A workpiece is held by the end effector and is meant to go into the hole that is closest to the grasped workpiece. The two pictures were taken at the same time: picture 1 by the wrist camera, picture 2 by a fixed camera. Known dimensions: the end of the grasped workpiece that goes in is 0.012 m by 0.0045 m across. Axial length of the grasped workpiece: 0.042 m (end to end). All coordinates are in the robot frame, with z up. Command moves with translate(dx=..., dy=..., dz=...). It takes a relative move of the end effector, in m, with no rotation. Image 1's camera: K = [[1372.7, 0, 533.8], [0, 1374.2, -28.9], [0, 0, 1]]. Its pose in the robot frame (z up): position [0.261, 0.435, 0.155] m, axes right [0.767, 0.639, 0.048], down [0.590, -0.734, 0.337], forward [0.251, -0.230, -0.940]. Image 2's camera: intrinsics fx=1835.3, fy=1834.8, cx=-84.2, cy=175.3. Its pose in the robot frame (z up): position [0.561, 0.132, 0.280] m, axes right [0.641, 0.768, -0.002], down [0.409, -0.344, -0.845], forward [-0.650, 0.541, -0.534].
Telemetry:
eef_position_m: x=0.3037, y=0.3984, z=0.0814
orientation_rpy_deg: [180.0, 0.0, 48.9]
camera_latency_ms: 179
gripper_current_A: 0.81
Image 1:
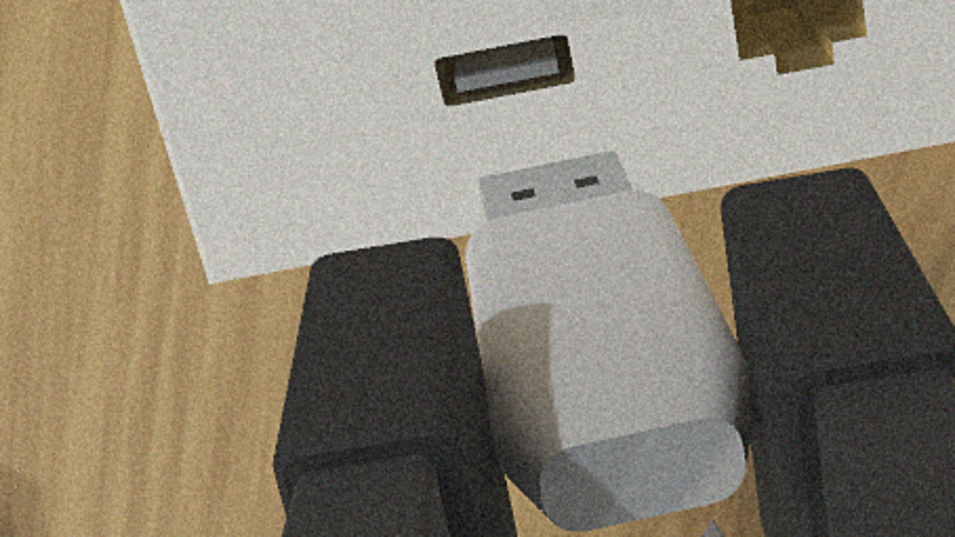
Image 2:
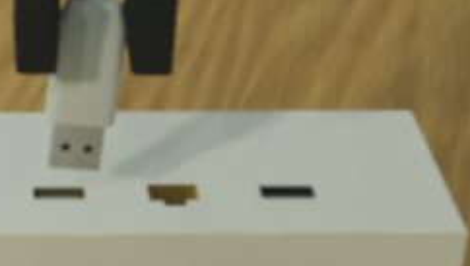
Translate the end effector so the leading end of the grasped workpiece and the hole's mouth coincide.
translate(dx=-0.0064, dy=0.0021, dz=-0.0118)
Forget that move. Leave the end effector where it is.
translate(dx=0.0000, dy=0.0000, dz=0.0000)
